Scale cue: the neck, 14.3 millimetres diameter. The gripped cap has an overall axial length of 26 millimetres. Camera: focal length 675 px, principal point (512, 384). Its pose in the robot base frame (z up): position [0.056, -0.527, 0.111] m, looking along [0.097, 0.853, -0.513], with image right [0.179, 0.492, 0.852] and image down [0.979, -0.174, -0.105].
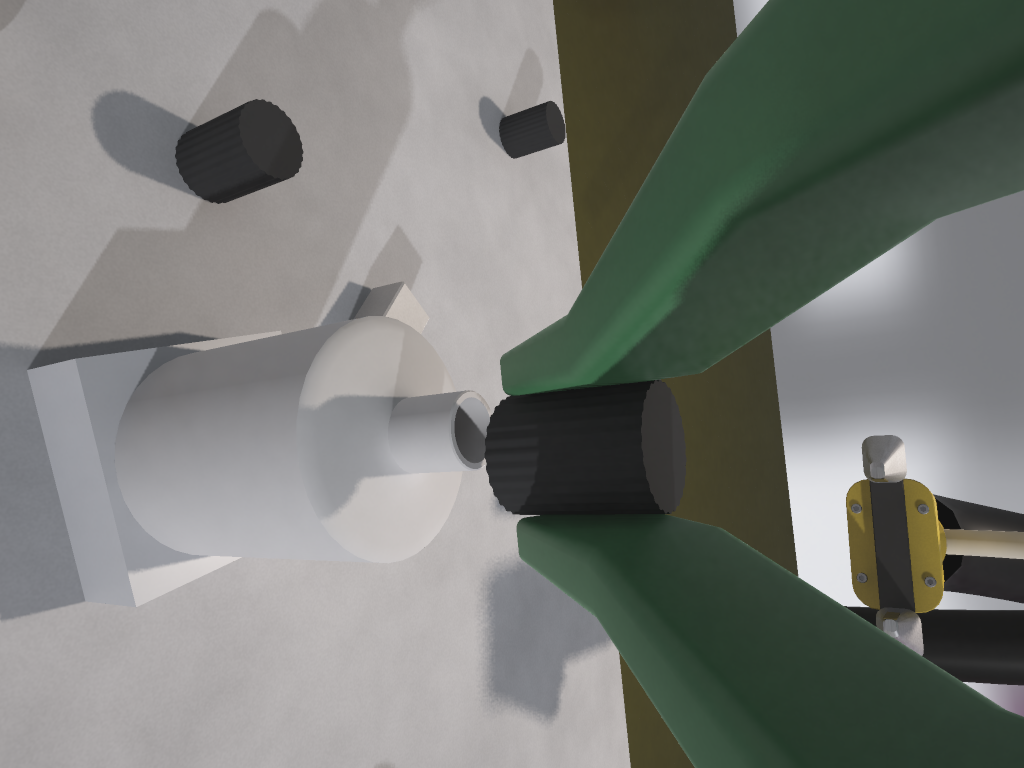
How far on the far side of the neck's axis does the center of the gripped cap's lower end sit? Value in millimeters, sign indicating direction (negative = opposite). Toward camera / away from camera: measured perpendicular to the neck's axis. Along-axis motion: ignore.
-0.3
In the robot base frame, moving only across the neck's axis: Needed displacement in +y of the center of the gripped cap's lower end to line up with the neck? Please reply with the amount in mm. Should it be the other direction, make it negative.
+1.3
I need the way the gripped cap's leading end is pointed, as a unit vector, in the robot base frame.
[0.00, 0.00, -1.00]
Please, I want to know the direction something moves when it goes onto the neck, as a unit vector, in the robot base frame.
[0.00, 0.00, -1.00]
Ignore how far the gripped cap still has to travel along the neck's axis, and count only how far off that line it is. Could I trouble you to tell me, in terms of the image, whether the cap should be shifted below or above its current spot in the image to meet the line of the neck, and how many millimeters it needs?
Above, 4.8 mm
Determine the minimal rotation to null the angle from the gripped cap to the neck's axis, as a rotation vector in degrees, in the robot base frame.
[0, 0, 0]
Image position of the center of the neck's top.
(474, 430)
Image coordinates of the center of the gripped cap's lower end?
(517, 454)
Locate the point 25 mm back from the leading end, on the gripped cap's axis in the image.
(659, 446)
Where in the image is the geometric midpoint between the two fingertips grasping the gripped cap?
(566, 450)
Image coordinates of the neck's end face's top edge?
(471, 390)
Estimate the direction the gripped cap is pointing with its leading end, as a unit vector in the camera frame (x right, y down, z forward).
[-0.85, 0.10, 0.51]
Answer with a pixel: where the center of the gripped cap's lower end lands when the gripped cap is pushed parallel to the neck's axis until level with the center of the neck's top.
(474, 457)
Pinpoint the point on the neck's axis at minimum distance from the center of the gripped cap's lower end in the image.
(516, 426)
